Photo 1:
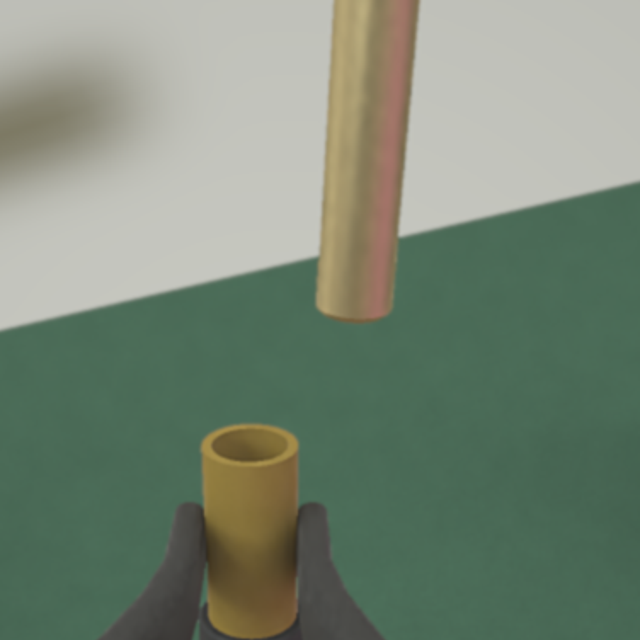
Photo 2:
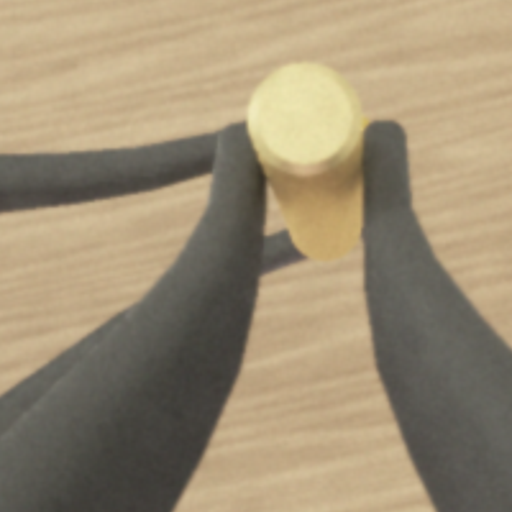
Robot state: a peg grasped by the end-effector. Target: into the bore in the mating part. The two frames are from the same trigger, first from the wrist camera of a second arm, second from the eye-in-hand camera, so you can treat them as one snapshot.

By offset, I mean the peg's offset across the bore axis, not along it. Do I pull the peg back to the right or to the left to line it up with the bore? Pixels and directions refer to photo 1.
left

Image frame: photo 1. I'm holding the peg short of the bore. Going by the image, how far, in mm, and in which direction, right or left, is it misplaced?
13.1 mm, right

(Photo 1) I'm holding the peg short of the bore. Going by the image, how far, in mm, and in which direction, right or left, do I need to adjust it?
13.1 mm, left

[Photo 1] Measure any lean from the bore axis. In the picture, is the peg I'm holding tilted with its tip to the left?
Yes

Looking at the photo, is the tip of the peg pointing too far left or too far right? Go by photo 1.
It's pointing too far left.

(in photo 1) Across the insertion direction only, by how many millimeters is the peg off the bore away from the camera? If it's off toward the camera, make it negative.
-5.3 mm
